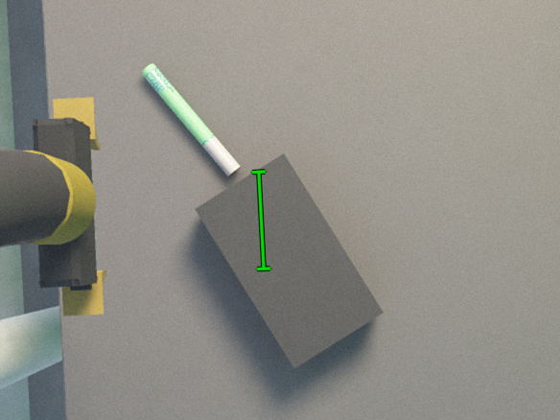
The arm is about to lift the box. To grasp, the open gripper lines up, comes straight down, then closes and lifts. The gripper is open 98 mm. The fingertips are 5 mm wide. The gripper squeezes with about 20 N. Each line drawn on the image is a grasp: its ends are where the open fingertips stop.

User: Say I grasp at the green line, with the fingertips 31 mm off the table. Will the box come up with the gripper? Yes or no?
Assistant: No
